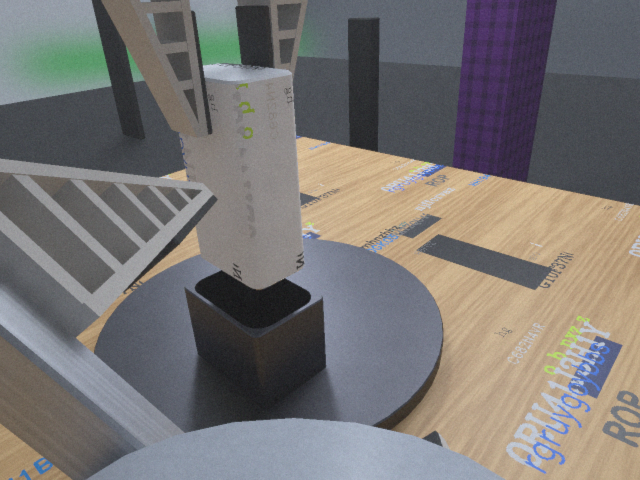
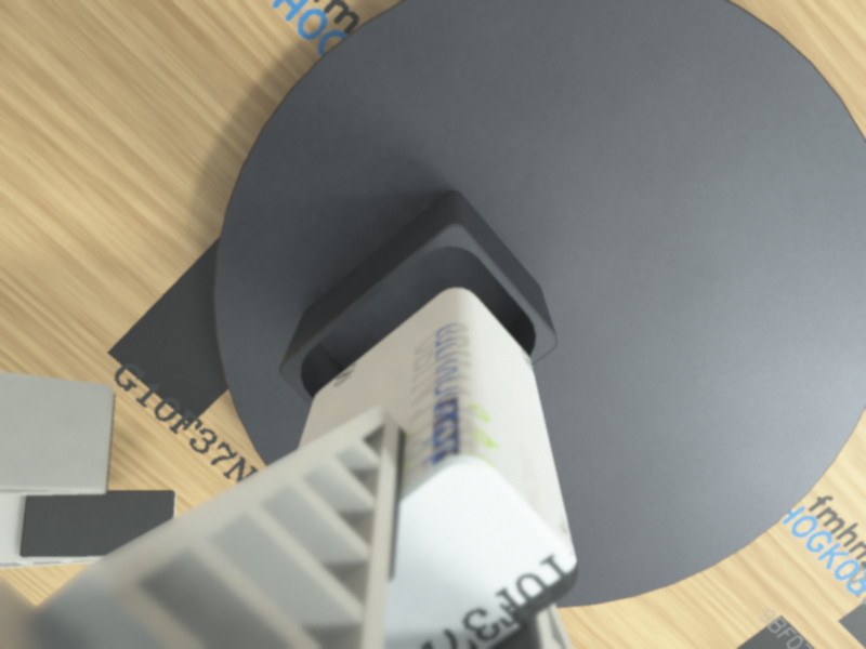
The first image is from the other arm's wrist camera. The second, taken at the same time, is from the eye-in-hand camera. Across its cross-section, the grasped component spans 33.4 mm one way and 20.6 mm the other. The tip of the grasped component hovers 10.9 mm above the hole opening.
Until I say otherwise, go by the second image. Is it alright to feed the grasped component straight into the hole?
Yes. It's lined up and straight, so slide it straight in.
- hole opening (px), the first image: (251,291)
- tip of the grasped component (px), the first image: (251,261)
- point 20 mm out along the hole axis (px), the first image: (244,238)
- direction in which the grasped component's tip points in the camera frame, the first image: [0.04, 0.89, 0.46]
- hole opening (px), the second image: (417,356)
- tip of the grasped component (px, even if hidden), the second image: (421,386)
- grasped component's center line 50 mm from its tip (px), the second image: (411,556)
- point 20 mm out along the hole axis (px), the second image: (413,403)
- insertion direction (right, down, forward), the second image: [0.01, -0.33, 0.94]
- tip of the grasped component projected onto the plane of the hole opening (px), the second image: (422,362)
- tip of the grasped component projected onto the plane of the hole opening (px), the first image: (255,289)
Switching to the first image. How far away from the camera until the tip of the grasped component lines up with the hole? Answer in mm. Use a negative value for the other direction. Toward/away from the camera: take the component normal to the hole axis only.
-1
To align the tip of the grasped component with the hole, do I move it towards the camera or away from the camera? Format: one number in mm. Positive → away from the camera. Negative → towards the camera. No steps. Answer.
-1
